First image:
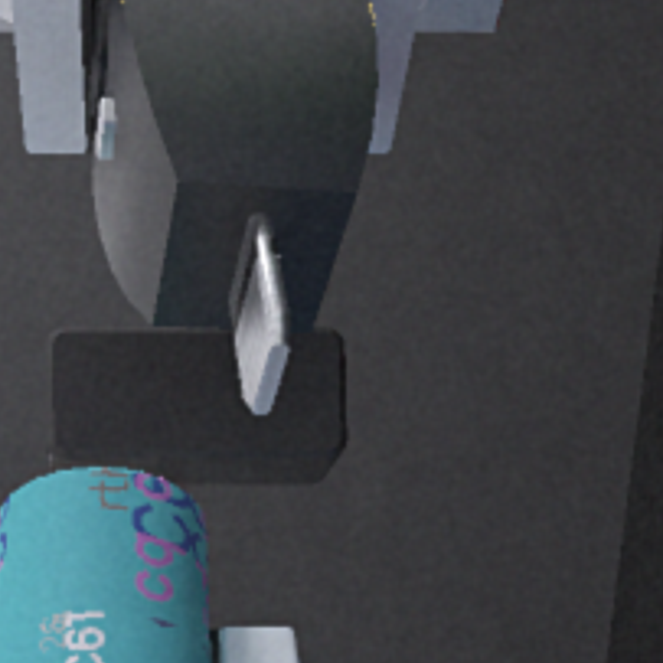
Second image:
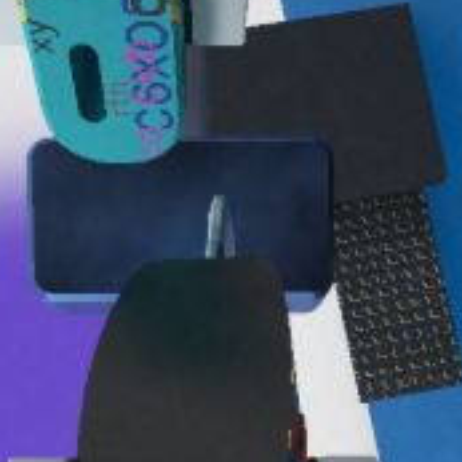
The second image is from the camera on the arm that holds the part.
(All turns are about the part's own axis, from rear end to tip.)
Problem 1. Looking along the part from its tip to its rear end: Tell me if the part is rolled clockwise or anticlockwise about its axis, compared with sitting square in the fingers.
Clockwise

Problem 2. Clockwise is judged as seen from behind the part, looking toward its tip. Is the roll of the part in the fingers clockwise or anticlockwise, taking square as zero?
Anticlockwise
